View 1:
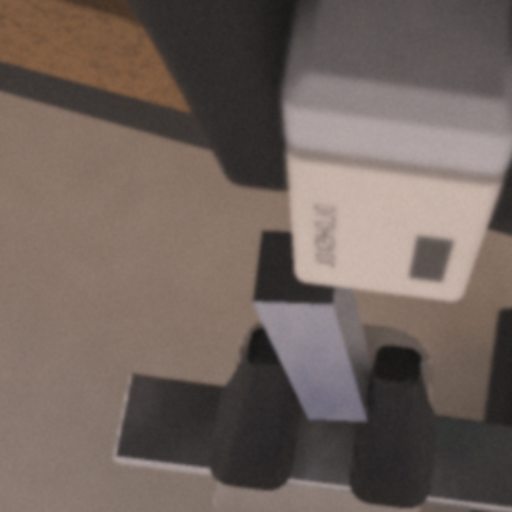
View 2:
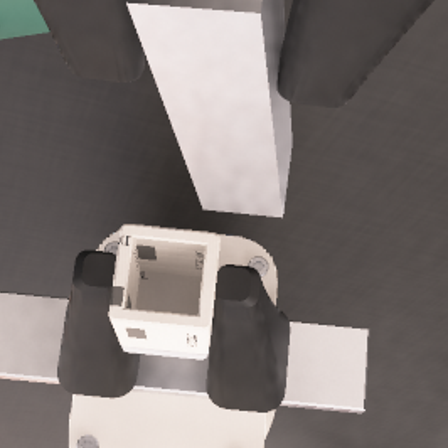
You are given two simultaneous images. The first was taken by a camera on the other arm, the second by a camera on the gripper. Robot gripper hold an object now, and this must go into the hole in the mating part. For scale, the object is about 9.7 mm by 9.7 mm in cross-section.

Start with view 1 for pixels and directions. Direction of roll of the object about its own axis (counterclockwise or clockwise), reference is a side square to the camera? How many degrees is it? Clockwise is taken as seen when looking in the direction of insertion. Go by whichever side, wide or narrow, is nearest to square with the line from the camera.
Counterclockwise, 23 degrees

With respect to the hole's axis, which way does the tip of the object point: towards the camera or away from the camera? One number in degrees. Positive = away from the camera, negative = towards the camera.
+2

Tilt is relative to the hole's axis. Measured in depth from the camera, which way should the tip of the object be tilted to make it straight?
Toward the camera

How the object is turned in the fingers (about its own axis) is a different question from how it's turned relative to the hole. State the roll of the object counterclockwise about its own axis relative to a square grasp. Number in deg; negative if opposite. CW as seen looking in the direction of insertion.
-2

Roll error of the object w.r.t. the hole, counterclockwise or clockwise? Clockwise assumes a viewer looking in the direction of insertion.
Clockwise

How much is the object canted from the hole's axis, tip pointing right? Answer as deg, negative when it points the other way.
-8

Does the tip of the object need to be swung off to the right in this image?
Yes.

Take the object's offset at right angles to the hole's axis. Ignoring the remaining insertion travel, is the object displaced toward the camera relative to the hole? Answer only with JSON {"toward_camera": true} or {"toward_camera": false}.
{"toward_camera": false}

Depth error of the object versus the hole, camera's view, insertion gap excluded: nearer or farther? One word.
farther
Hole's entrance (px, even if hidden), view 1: (387, 218)
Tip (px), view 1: (296, 266)
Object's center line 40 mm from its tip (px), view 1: (336, 380)
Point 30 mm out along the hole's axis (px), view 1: (372, 336)
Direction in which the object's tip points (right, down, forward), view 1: [-0.05, -0.34, -0.94]
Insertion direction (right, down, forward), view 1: [0.08, -0.31, -0.95]
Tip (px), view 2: (248, 176)
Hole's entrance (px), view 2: (165, 275)
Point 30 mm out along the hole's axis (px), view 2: (158, 209)
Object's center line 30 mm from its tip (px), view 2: (223, 55)
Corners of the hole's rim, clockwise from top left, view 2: (133, 236), (205, 244), (198, 315), (123, 307)
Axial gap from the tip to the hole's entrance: 27.0 mm
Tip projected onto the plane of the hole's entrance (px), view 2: (236, 240)
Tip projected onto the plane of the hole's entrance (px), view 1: (288, 142)

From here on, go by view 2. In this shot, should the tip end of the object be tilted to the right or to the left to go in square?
It should be tilted to the left.

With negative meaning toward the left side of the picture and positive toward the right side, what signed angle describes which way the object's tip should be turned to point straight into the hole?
-8°

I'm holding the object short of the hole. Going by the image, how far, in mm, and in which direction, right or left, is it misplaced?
10.5 mm, right

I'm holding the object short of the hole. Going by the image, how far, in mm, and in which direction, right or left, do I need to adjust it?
10.5 mm, left
